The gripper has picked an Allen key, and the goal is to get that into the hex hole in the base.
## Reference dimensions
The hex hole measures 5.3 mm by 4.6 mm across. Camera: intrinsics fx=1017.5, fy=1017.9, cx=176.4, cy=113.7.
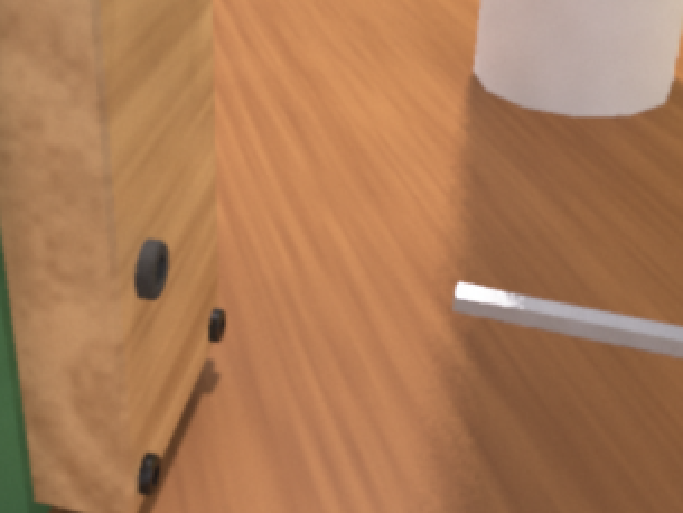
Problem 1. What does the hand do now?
Tilt the Allen key's tail end 3° toward the top of the picture and 3° away from the viewer, pivoting on its tip. Turn it 19° clockwise, as seen from its tail end. Shift the Allen key 2.5 mm toward the bottom of the picture and 2.1 mm toward the viewer. Then push it straight in.
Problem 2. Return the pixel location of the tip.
[455, 297]
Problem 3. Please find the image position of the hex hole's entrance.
[160, 270]
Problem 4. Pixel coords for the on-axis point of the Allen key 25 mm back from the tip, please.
[649, 336]
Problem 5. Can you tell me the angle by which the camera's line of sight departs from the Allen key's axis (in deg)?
86°
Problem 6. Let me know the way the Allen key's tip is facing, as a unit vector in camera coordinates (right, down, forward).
[-0.93, -0.14, 0.35]
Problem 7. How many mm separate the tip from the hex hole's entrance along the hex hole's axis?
42.4 mm
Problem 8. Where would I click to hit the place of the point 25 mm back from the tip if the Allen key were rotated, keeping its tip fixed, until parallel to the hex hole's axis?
[649, 326]
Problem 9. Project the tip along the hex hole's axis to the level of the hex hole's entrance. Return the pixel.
[166, 255]
